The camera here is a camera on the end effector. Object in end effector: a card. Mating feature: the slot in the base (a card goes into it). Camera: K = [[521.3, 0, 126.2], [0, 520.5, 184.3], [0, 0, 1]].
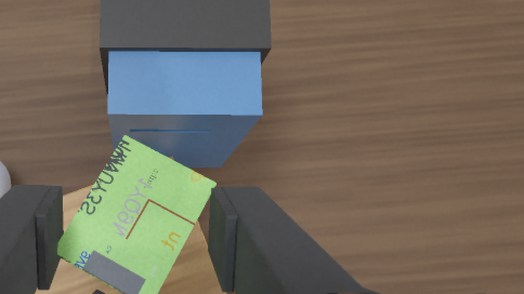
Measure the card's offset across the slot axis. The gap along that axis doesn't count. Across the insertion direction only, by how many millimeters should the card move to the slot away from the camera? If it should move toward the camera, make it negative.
+36 mm
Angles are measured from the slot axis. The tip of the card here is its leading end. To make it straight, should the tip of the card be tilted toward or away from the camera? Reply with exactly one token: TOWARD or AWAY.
TOWARD
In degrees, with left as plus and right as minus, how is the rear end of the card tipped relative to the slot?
+27.8°
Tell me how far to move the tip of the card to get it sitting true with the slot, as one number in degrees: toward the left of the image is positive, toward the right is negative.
27.8°
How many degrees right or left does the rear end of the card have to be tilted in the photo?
27.8° right.
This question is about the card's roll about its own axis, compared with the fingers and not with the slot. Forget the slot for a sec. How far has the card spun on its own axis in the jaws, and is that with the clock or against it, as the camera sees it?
2.5 degrees with the clock
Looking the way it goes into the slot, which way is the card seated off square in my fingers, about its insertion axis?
Clockwise
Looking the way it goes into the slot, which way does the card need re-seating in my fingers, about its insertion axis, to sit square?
Counterclockwise
